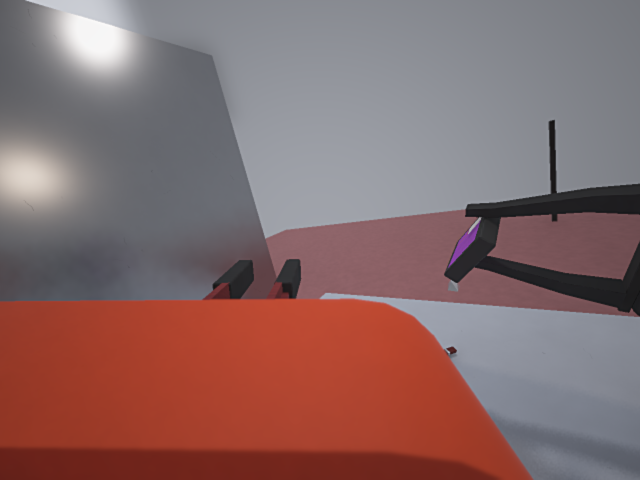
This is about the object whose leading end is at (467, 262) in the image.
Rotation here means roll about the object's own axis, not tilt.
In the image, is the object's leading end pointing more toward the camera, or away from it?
Toward
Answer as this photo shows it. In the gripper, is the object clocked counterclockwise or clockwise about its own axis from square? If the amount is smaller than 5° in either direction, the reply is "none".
Clockwise
